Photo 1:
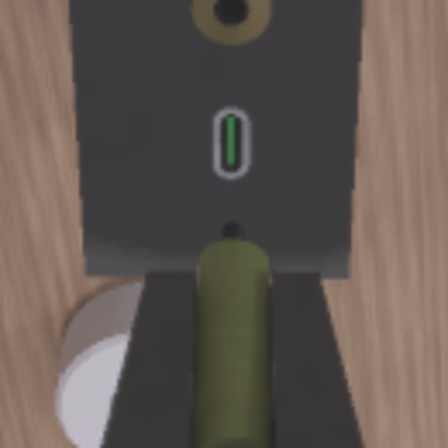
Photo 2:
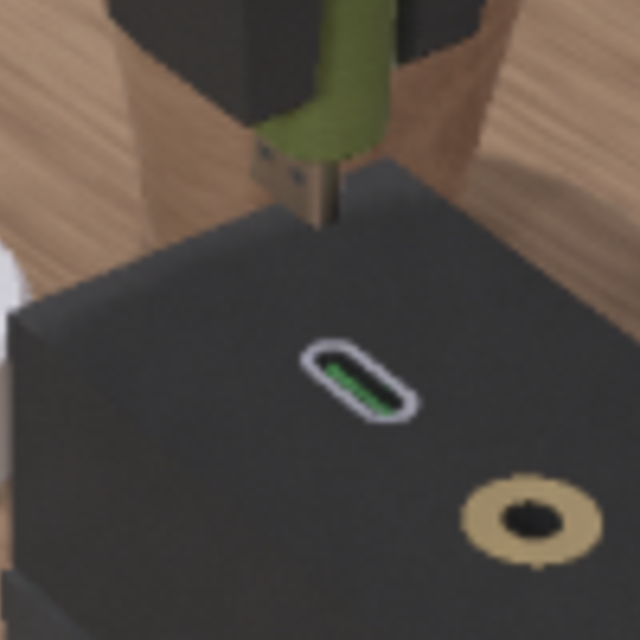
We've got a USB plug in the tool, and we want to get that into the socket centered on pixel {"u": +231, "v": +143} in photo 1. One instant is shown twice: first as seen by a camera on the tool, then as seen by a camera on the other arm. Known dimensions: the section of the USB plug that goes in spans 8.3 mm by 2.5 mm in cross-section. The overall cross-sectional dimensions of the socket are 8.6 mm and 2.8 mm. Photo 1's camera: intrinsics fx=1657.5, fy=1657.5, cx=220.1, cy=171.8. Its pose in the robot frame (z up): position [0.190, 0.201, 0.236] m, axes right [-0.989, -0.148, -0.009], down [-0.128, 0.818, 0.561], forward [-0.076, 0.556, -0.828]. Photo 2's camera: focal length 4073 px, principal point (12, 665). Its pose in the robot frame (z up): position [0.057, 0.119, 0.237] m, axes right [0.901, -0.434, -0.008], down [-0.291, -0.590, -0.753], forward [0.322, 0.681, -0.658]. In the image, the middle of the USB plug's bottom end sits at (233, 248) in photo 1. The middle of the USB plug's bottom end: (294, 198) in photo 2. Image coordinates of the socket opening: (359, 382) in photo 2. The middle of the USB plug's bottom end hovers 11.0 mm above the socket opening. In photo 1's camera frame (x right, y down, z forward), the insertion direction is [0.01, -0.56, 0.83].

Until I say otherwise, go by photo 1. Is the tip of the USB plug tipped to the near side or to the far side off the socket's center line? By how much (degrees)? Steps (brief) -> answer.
Tip at (233, 248)
30 mm back along its center line: (232, 421)
If it were straight, that would be at (232, 421)
The difference has a component of 0.0 px to the near side
At about 7.17 px/mm, that's 0.0 / 7.17 = 0.0 mm
Its tail end leans asin(0.0 / 30) = 0° that way
Answer: 0°

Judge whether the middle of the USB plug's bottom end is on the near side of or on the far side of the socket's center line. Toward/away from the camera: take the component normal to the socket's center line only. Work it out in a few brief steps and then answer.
Photo 1: tip at (233, 248), socket at (231, 143)
Photo 2: tip at (294, 198), socket at (359, 382)
Let g be the gap along the axis, d the offset away from photo 1's camera, and s the offset to the right in photo 1
s ≈ 0.3 mm
In photo 1 it looks 12.4 mm out along the axis: 0.55 g + 0.84 d = 12.4
In photo 2 it looks 12.2 mm out along the axis: 0.8 g + 0.46 d - 0.39 s = 12.2
Solving: g = 11.1 mm, d = 7.5 mm
Answer: Far side
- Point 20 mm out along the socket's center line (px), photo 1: (230, 242)
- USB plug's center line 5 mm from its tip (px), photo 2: (297, 137)
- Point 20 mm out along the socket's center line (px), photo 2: (374, 137)
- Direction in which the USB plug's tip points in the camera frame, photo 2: [0.01, 0.75, 0.66]
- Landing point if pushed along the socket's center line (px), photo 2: (288, 329)
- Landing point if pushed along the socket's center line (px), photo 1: (233, 195)

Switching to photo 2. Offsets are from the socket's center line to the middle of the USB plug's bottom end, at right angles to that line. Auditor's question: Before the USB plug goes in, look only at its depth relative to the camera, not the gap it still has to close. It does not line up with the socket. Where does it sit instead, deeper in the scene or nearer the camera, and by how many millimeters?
Deeper in the scene, 5.7 mm

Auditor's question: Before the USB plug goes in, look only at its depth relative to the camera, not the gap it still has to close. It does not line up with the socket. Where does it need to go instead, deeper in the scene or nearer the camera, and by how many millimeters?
Nearer the camera, 5.7 mm
